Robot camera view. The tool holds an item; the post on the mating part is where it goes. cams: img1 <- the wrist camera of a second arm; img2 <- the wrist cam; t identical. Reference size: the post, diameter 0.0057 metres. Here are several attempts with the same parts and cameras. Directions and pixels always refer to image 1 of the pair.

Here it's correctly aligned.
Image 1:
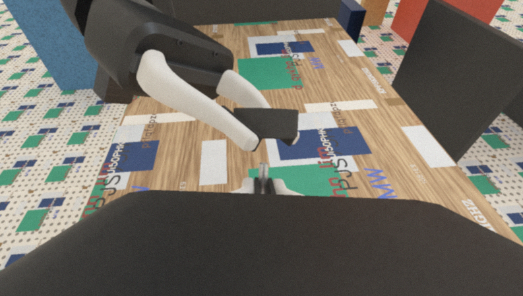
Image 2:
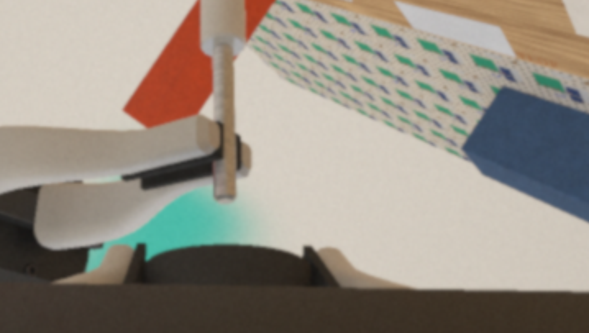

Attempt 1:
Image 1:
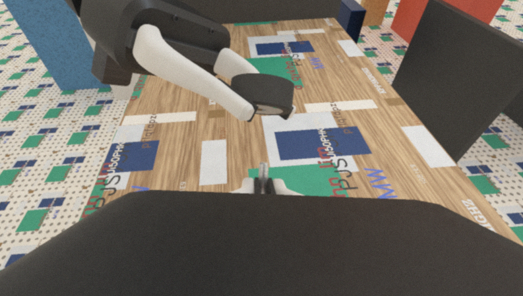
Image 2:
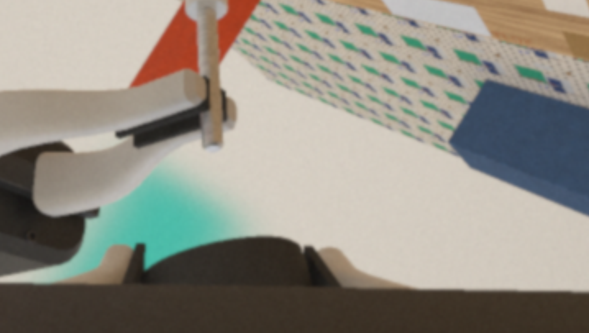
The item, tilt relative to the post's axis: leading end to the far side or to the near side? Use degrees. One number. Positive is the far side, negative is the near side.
-8

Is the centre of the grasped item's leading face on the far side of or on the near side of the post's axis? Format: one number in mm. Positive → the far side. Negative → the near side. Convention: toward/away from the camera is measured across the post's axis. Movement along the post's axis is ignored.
2.5

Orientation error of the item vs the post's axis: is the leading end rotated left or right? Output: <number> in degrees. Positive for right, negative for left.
-4

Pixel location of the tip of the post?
(263, 162)

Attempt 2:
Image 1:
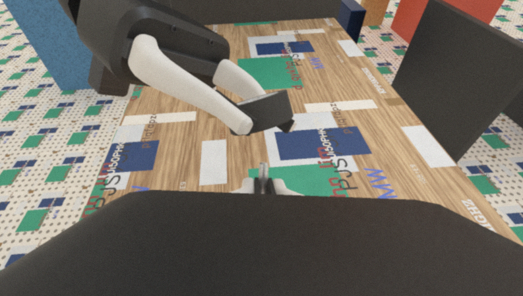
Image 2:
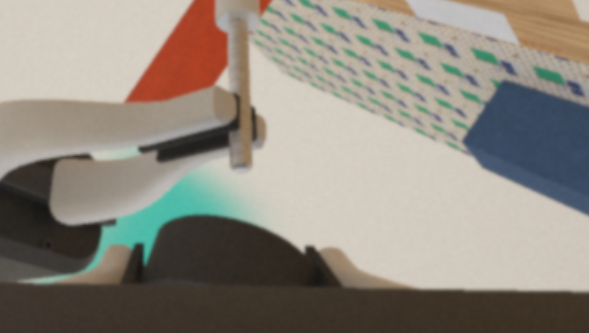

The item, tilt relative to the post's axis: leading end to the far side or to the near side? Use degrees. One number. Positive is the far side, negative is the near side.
8

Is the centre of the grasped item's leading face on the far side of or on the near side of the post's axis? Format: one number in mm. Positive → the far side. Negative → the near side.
-1.1

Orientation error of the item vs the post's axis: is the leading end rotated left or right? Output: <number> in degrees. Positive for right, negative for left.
18

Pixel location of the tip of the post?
(263, 162)

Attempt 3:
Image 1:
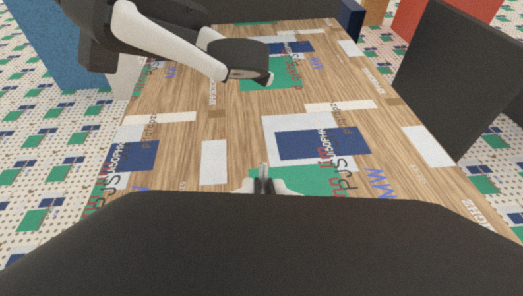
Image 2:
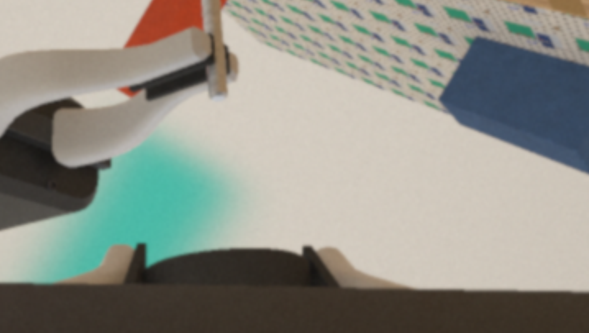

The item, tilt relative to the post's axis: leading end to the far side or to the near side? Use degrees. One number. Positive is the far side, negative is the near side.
-1

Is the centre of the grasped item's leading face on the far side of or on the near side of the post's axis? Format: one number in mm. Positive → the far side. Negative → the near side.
8.6

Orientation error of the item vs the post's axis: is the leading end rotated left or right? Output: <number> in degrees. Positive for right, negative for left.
0

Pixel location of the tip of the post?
(263, 162)
